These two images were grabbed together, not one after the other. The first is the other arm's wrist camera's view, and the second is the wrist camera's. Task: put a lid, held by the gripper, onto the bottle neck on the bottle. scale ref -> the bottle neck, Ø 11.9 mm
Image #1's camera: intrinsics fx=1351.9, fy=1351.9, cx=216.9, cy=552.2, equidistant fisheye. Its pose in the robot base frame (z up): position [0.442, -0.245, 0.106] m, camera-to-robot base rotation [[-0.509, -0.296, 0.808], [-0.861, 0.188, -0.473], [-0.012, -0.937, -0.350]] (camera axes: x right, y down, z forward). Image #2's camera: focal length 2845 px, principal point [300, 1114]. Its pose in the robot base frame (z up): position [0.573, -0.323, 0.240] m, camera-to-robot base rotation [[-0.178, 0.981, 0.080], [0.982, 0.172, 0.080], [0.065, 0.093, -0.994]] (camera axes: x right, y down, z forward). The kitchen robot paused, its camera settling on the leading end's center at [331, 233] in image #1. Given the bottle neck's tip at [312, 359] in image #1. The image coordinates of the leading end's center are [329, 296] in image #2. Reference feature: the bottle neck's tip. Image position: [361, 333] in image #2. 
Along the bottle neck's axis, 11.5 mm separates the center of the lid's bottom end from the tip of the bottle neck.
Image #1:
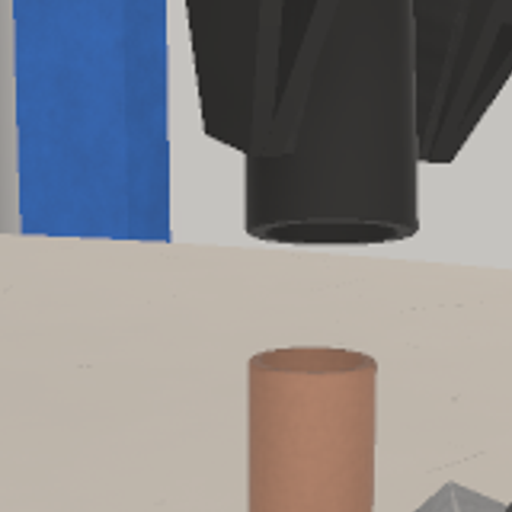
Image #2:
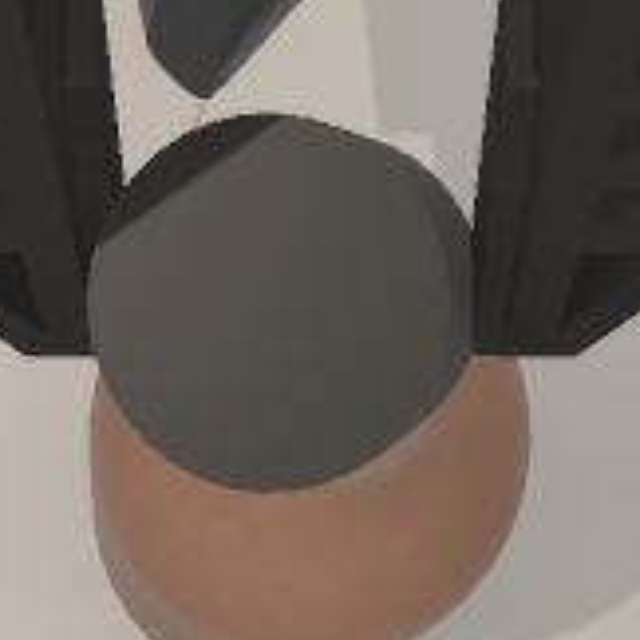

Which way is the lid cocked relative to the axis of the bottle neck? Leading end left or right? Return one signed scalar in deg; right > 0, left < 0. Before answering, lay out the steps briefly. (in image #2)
Leading end at [329, 296]
20 mm back along its center line: [278, 304]
If it were straight, that would be at [363, 208]
The difference has a component of 83.5 px left
At about 22.46 px/mm, that's 83.5 / 22.46 = 3.7 mm
Its tail end leans asin(3.7 / 20) = 11° that way, so its leading end points right
Answer: +11
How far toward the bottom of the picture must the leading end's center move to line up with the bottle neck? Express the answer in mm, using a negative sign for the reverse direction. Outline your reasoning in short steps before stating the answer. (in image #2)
Leading end at [329, 296], bottle neck at [361, 333]
Gap along the axis ≈ 11.5 mm
Pushed straight on, it lands at [314, 336]
Its miss has a component of 3.4 px toward the bottom of the picture
Scale that way ≈ 18.47 px/mm
Offset = 3.4 / 18.47 = 0.2 mm
Answer: -0.2
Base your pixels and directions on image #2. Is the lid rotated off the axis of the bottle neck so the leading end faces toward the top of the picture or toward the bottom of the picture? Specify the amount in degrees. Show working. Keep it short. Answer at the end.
Leading end at [329, 296]
20 mm back along its center line: [278, 304]
If it were straight, that would be at [363, 208]
The difference has a component of 93.5 px toward the bottom of the picture
At about 23.05 px/mm, that's 93.5 / 23.05 = 4.1 mm
Its tail end leans asin(4.1 / 20) = 12° that way, so its leading end points toward the top of the picture
Answer: Up, 12°
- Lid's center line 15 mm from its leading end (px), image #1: [329, 75]
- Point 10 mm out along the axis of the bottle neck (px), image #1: [312, 252]
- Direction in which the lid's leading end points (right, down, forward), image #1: [0.00, 1.00, 0.08]
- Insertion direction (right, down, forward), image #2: [-0.06, -0.09, 0.99]
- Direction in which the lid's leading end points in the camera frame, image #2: [0.12, -0.29, 0.95]
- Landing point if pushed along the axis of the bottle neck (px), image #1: [330, 355]
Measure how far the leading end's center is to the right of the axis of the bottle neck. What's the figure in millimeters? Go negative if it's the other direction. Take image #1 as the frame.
+1.7
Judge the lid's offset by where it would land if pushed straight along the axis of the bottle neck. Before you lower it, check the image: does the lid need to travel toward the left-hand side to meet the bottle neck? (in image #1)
Yes
